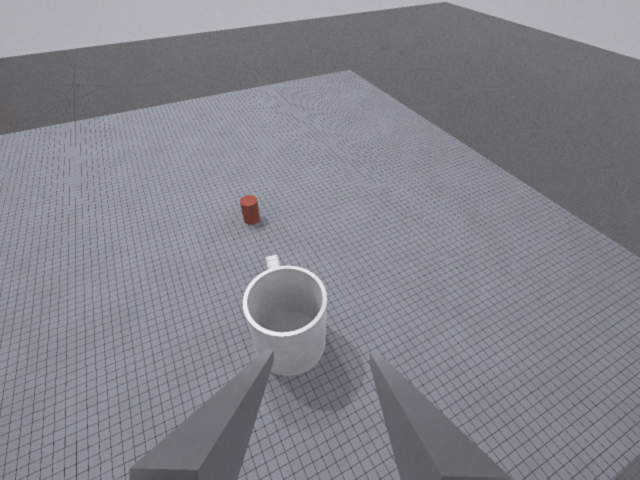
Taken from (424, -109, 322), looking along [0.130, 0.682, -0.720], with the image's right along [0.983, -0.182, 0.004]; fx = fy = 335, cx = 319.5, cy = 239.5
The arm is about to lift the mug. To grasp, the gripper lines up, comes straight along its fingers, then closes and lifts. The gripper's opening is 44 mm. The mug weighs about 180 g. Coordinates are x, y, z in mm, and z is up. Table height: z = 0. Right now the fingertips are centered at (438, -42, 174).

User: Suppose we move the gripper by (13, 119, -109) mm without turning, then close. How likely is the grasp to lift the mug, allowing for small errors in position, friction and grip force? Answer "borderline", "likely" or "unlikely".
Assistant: likely

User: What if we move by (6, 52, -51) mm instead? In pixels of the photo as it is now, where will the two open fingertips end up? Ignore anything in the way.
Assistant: (283, 315) and (348, 316)

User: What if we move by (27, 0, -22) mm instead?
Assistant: (330, 365) and (415, 367)

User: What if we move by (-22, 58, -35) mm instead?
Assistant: (237, 300) and (305, 302)

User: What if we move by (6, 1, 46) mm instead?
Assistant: (279, 294) and (399, 296)
